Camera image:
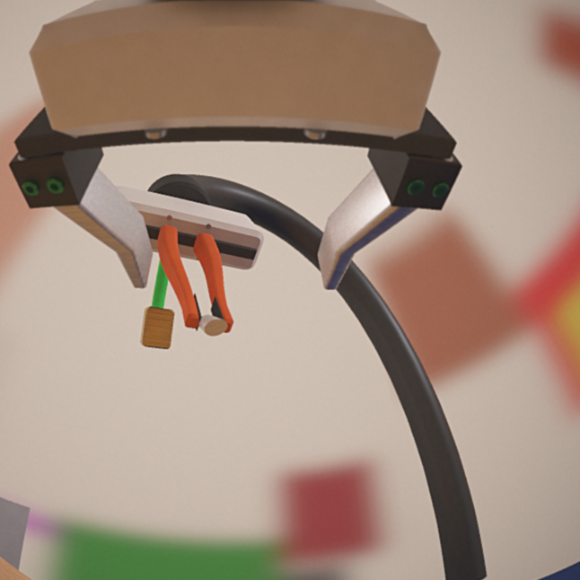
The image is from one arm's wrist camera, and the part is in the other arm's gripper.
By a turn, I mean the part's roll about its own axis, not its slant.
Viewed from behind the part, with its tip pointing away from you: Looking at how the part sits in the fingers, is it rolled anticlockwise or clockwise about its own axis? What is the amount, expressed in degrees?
clockwise, 27°
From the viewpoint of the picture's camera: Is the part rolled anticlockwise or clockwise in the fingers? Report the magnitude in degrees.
anticlockwise, 27°
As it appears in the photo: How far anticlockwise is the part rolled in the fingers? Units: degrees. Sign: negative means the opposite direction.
+27
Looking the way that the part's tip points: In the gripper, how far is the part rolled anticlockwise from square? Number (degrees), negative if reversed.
-27
